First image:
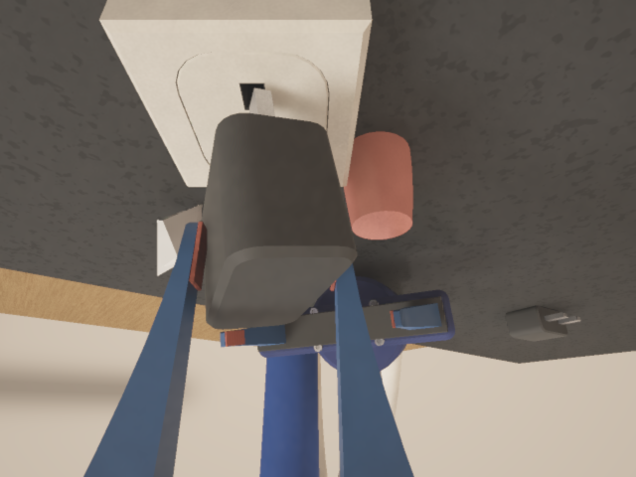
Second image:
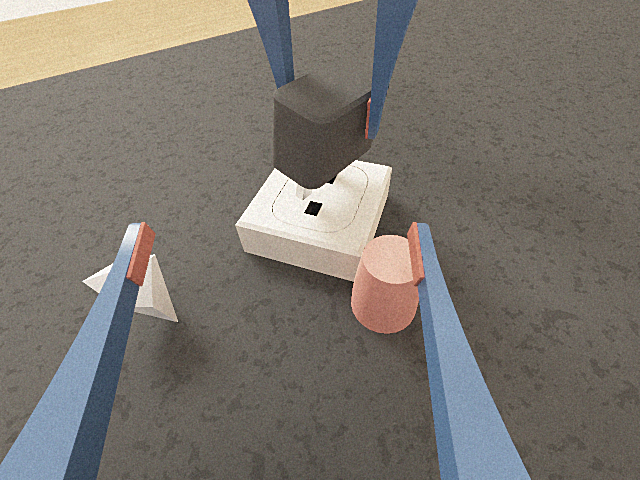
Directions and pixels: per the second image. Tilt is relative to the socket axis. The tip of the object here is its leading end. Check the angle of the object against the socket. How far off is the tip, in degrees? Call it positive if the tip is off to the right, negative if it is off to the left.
-9°

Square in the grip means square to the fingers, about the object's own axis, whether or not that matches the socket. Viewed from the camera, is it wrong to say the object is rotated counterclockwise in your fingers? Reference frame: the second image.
Yes

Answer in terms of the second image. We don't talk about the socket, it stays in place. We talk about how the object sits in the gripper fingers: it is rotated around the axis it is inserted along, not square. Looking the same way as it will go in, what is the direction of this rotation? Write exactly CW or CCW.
CW

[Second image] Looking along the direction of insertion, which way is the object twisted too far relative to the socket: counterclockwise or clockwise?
clockwise

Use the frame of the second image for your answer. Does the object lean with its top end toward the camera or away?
toward

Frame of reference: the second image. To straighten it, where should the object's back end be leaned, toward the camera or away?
It should be leaned away from the camera.

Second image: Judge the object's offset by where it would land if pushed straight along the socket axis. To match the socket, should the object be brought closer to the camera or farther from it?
Closer

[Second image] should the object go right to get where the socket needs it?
yes

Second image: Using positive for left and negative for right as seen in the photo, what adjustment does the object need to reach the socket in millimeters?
-1 mm
